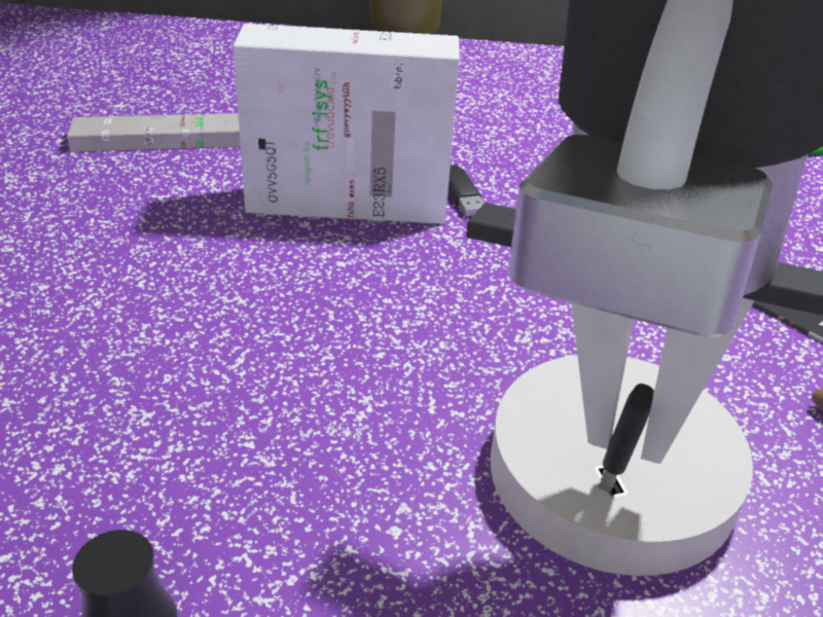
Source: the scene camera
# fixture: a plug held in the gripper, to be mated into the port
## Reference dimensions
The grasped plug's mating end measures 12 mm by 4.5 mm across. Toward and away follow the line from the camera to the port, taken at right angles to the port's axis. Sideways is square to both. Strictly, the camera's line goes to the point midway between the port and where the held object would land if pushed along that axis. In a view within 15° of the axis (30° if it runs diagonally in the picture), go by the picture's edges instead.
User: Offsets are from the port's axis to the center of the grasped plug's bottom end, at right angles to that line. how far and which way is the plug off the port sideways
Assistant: 1.2 mm left
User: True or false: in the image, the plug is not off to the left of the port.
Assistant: False
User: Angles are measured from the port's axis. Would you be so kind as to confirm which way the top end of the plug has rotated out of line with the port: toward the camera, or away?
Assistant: Toward
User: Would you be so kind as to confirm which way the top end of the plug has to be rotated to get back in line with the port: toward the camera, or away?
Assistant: Away
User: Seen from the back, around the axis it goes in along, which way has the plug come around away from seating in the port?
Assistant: Clockwise
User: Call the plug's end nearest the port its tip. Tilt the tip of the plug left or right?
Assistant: Right
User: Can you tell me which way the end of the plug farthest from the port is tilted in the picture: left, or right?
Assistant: Right
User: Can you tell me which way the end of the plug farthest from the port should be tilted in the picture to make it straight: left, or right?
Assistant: Left
